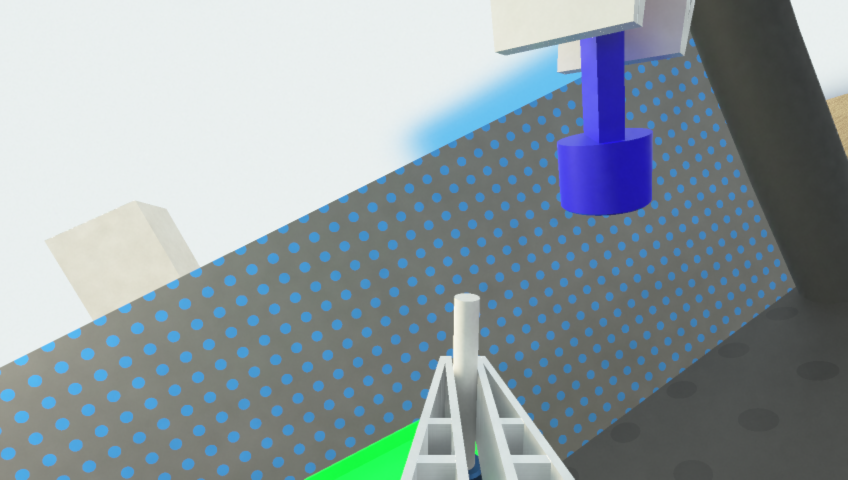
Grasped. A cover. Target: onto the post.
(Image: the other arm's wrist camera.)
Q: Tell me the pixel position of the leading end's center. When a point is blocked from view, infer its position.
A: (604, 202)
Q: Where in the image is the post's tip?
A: (467, 297)
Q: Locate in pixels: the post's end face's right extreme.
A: (479, 298)
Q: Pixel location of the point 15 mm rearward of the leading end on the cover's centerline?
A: (601, 102)
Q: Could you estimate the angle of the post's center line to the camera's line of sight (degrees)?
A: 71
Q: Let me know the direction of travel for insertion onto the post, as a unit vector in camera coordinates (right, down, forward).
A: [0.00, 0.98, 0.19]
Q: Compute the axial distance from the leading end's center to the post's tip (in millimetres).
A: 22
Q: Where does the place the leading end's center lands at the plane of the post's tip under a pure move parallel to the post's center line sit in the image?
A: (593, 334)
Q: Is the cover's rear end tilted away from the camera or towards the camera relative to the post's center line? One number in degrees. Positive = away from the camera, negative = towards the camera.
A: -11
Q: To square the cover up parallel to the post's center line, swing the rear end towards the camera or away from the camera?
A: away
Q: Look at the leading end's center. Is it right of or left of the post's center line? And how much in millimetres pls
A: 23 mm right
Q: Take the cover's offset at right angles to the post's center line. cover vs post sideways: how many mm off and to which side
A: 23 mm, right
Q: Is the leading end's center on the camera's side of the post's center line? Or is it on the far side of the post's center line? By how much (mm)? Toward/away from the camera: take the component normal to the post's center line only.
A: 13 mm to the camera's side
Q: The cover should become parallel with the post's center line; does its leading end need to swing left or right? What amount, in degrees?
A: 8° left
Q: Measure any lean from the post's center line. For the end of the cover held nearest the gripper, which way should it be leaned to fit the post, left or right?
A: right
